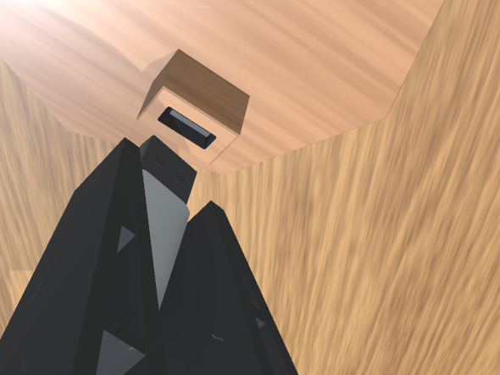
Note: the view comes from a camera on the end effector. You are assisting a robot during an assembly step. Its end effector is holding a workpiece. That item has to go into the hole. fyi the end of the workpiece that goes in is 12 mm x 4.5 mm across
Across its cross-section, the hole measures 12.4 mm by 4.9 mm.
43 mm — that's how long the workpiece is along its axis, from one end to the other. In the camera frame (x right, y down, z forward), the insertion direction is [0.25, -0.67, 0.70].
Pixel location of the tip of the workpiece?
(169, 158)

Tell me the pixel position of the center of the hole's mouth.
(186, 128)

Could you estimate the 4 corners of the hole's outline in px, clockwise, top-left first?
(168, 105), (217, 137), (204, 150), (156, 119)

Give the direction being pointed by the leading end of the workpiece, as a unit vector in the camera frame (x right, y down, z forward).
[0.25, -0.61, 0.76]

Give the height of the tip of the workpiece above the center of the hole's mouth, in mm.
11.2 mm

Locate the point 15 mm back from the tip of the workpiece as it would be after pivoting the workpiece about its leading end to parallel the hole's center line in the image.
(150, 211)

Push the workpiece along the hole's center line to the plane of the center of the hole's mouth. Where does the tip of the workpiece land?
(181, 123)

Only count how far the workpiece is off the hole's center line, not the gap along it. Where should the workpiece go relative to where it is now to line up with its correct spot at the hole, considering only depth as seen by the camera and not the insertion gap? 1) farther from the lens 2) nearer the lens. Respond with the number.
1

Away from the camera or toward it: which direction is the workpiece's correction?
Away from the camera.

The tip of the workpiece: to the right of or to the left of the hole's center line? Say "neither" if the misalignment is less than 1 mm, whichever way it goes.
left

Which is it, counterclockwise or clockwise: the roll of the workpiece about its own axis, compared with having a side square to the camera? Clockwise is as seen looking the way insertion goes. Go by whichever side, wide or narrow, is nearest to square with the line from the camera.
clockwise

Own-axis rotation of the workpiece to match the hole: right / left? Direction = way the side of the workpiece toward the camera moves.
left

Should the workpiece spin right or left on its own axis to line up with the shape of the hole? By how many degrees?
left, 8.8°

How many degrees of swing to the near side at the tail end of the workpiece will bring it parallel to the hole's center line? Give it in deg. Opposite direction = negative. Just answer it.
-4.9

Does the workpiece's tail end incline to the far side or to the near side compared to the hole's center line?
near side

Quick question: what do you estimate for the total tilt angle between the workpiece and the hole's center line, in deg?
5.1°
